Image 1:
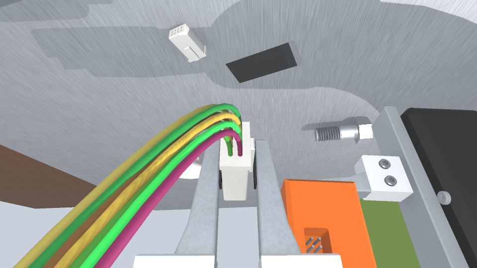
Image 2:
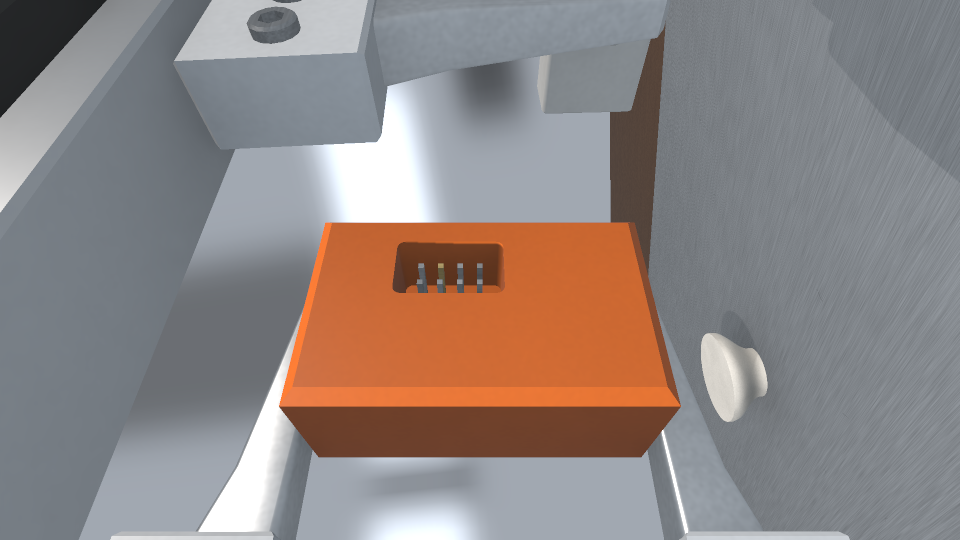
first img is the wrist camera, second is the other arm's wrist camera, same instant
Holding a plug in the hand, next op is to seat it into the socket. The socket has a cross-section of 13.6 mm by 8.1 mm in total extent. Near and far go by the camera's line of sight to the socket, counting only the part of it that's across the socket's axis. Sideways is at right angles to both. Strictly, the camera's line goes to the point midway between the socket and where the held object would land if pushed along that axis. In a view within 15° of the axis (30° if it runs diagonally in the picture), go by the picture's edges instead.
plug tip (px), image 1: (235, 182)
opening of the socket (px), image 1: (318, 249)
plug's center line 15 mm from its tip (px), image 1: (235, 160)
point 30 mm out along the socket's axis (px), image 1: (355, 217)
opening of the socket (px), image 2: (449, 266)
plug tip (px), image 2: (582, 98)
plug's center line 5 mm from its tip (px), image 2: (588, 67)
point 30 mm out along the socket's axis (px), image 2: (431, 26)
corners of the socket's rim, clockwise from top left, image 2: (398, 241), (503, 241), (505, 292), (391, 292)
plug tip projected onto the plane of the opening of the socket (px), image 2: (577, 129)
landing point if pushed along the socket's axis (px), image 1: (235, 189)

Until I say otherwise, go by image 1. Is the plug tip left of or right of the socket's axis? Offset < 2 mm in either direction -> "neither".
left

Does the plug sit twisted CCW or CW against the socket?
It sits twisted 2° CCW.

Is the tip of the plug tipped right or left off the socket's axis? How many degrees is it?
0 degrees

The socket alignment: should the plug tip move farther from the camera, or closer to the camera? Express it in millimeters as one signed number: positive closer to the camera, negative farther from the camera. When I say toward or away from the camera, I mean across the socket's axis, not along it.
7.3

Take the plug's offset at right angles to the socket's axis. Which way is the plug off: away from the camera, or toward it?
away
